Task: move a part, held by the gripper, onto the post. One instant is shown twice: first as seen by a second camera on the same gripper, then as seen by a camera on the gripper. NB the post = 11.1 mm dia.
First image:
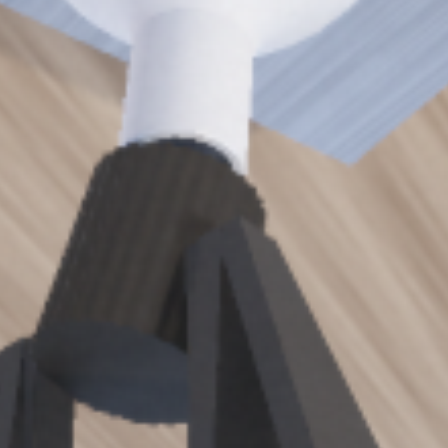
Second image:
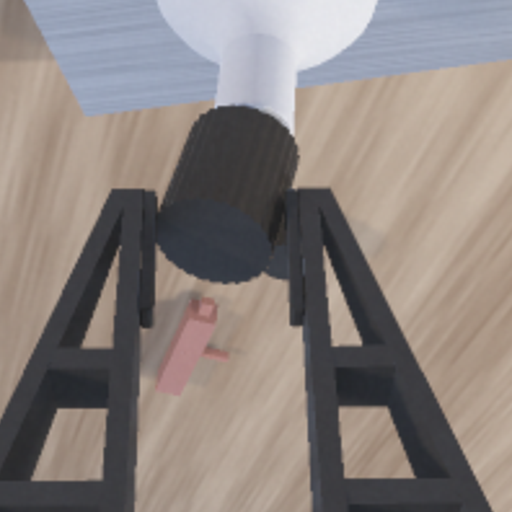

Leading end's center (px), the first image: [178, 198]
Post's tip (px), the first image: [180, 170]
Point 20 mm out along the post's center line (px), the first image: [161, 372]
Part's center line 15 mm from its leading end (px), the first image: [131, 347]
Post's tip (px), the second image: [252, 132]
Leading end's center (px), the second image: [244, 147]
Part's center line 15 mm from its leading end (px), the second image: [217, 227]
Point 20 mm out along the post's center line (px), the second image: [242, 253]
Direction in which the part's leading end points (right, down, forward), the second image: [0.25, -0.60, 0.76]
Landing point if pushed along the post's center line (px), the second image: [244, 137]
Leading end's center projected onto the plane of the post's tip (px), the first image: [180, 181]

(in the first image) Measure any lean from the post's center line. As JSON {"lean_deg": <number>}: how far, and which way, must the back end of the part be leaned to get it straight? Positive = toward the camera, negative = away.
{"lean_deg": 3}

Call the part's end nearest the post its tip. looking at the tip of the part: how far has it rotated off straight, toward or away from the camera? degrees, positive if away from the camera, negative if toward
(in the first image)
-3°

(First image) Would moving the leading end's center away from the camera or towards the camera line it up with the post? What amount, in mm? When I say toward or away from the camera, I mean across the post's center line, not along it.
Towards, 1.5 mm

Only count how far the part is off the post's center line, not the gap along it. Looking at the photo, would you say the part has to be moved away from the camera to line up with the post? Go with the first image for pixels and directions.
No

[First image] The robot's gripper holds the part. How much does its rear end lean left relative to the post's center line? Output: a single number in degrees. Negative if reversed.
10
